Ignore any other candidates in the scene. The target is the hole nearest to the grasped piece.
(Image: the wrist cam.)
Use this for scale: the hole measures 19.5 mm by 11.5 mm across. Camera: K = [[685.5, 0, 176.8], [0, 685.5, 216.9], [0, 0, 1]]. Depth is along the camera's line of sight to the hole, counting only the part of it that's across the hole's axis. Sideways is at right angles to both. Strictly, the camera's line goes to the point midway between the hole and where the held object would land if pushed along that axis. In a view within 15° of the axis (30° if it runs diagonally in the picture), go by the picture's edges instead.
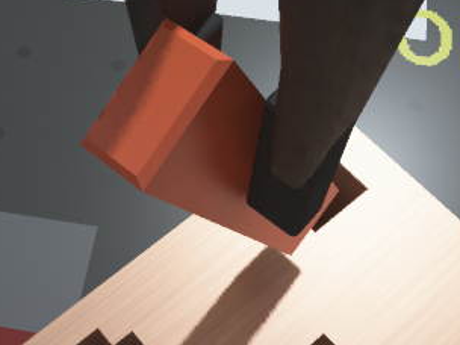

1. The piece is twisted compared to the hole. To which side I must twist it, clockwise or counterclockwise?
Clockwise
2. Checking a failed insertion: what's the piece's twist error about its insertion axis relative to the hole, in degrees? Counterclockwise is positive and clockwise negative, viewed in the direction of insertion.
9°
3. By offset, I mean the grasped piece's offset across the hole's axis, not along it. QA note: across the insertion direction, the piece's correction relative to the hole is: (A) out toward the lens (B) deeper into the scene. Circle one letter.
B
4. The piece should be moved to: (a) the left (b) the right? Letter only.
b
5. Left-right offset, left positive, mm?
5 mm
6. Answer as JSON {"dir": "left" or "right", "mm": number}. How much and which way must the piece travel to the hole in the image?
{"dir": "right", "mm": 5}
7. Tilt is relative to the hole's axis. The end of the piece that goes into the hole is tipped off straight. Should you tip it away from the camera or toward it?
toward
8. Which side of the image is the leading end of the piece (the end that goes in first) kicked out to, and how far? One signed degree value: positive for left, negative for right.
-13°
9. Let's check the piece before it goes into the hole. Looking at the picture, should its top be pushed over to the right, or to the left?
Right
